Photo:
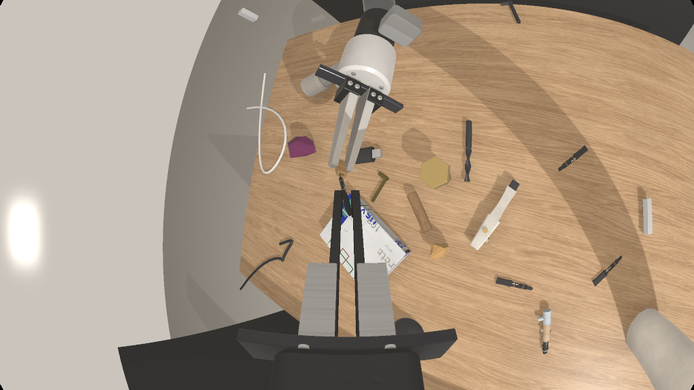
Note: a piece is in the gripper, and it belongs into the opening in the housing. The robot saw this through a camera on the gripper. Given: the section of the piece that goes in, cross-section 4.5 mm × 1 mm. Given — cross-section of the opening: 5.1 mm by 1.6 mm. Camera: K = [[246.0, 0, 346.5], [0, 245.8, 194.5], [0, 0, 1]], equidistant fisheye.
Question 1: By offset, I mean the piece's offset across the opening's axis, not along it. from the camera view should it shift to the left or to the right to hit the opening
to the right
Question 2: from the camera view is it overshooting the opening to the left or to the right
to the left
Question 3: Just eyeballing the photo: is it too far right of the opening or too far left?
It's too far left.
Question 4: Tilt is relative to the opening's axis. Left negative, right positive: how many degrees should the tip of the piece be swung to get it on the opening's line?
2°
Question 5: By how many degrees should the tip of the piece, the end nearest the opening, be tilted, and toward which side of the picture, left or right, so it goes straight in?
2° to the right
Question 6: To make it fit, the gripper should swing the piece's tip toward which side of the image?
Right
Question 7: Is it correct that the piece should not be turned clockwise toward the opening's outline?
Yes
